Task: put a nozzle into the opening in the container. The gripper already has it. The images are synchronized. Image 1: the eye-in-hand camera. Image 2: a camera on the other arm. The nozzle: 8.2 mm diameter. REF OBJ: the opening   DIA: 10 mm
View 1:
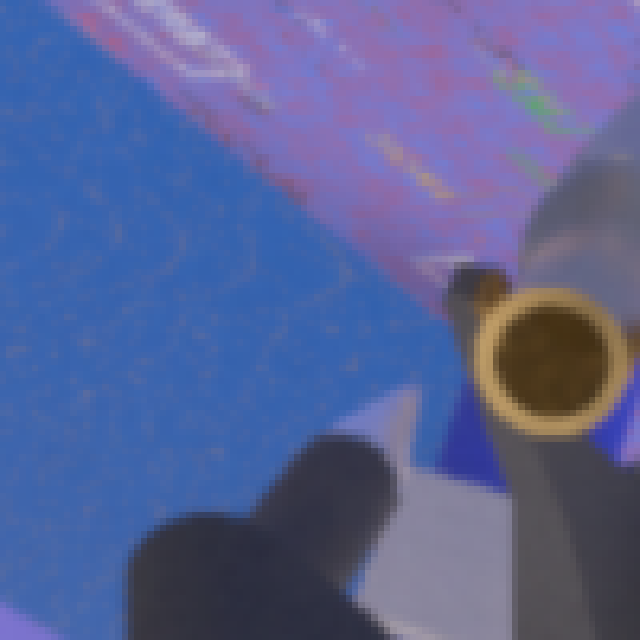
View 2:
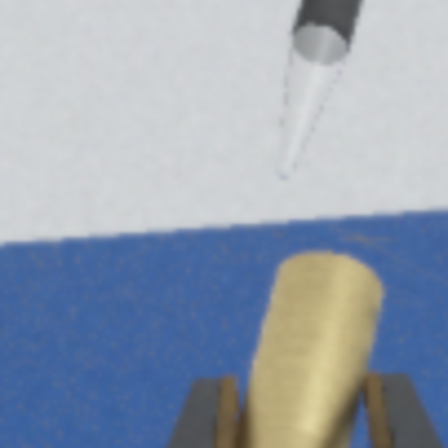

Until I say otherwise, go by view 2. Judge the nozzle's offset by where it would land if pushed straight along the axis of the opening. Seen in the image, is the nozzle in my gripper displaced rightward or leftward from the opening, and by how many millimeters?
Leftward, 9.0 mm
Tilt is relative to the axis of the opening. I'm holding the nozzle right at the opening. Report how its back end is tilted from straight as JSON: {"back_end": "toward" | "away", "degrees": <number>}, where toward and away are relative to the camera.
{"back_end": "toward", "degrees": 2.1}
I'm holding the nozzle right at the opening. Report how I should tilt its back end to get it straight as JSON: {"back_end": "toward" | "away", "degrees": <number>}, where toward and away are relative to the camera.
{"back_end": "away", "degrees": 2.1}
